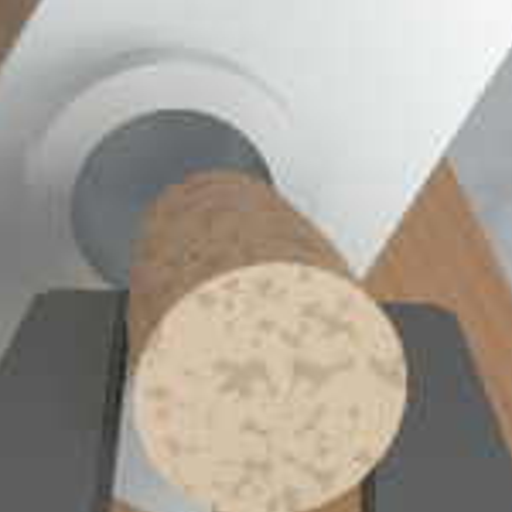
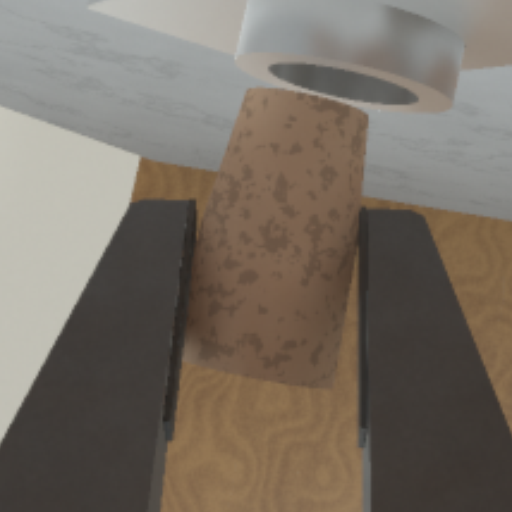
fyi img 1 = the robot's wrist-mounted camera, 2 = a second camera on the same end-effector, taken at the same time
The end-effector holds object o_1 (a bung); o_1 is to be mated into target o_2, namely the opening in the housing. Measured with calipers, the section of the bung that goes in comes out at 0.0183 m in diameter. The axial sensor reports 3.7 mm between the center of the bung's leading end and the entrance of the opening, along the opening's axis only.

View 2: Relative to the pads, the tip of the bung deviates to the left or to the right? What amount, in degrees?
9° right
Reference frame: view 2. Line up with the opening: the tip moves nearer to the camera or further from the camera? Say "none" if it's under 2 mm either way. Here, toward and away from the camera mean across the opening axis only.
Further
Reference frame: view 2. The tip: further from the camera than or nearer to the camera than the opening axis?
Nearer
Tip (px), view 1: [219, 250]
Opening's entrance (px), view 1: [174, 209]
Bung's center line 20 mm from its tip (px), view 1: [249, 333]
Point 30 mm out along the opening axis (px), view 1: [212, 331]
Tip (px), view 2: [307, 104]
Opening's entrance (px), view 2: [343, 84]
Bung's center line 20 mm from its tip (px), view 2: [271, 271]
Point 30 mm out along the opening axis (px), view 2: [291, 330]
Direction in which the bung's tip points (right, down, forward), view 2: [0.20, -0.97, 0.11]
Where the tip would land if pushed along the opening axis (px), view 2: [313, 74]
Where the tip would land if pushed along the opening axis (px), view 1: [214, 237]
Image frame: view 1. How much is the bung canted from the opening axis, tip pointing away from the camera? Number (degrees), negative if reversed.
0
